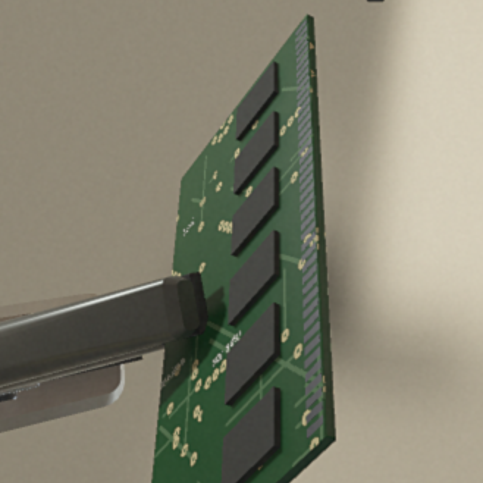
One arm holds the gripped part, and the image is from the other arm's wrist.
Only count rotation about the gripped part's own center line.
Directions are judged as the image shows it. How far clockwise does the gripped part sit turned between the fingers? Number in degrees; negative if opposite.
+31
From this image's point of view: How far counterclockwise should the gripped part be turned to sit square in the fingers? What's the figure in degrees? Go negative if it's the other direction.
+31
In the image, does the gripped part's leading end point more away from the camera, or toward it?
toward
